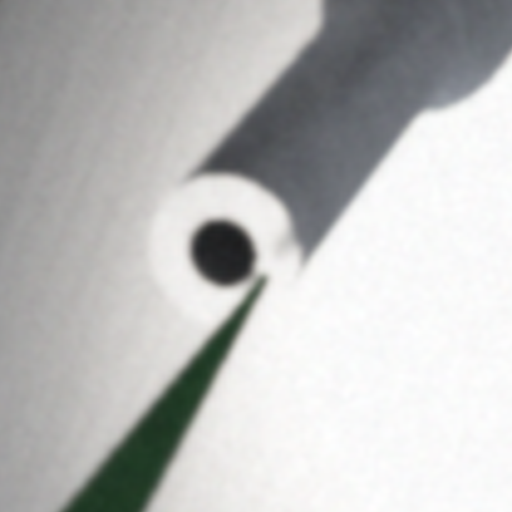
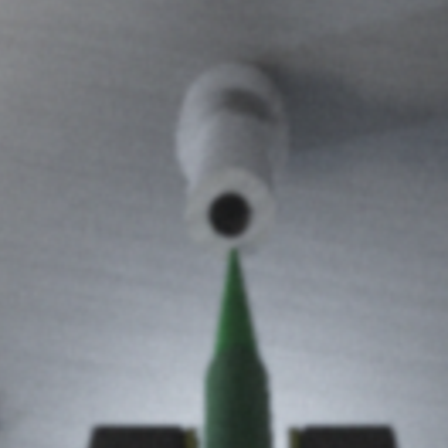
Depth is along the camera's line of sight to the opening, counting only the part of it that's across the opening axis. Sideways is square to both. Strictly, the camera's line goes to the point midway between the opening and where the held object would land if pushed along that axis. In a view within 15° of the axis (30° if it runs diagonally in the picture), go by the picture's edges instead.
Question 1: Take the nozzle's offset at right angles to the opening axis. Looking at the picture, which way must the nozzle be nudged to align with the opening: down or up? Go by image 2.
Up

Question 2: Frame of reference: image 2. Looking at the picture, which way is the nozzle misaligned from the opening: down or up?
Down

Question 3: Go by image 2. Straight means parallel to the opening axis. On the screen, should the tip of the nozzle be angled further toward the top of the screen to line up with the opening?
No

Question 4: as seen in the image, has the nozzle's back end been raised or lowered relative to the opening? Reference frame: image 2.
it's been lowered.

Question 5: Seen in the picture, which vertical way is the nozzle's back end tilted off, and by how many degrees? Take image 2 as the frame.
Down, 2.2°
